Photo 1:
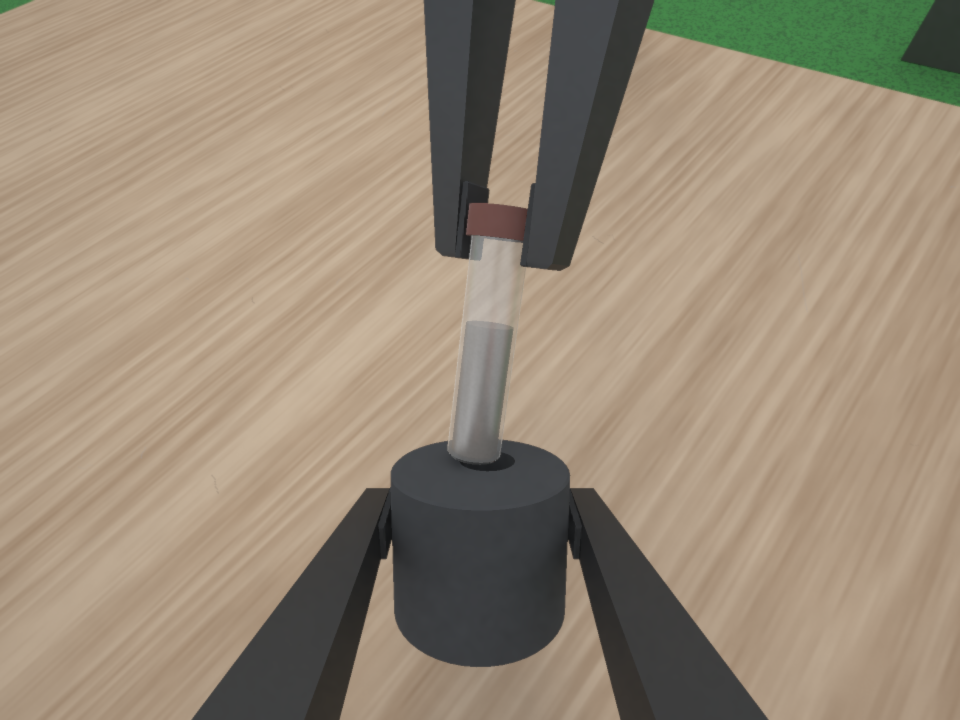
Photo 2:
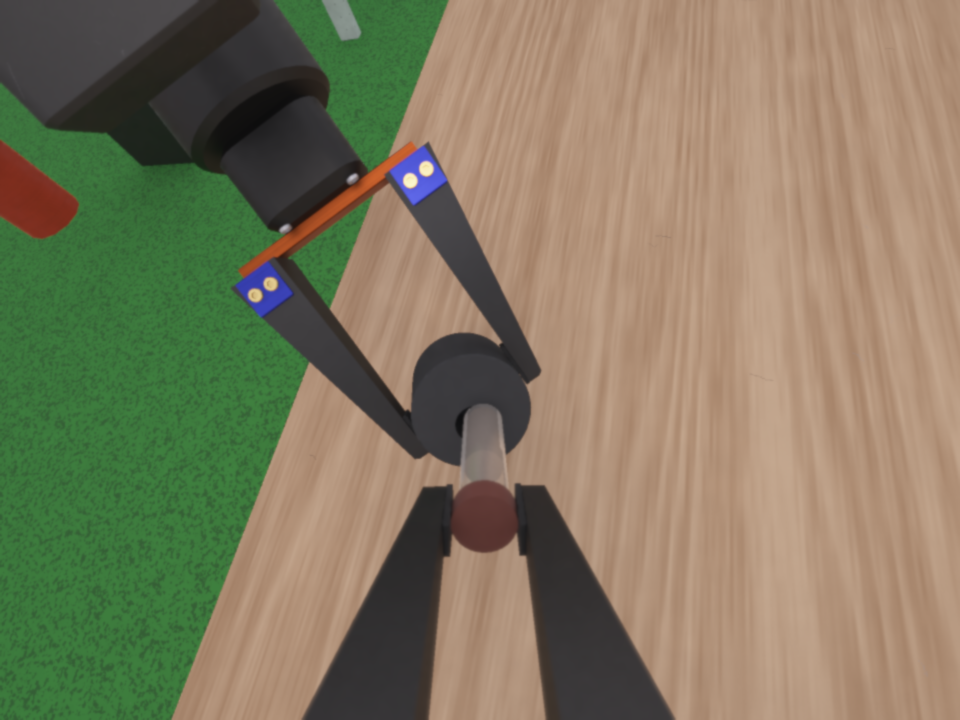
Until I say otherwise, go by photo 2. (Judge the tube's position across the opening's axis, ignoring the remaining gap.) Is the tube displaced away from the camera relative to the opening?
No
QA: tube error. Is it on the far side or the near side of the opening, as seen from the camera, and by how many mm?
Near side, 1.4 mm
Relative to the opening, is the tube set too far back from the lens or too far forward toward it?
Too far forward toward the lens, 1.4 mm.
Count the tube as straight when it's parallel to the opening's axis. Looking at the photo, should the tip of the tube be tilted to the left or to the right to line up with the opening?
To the left.
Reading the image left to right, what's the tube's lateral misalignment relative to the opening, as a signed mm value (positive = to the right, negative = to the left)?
+4.0 mm
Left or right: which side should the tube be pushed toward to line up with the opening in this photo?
left
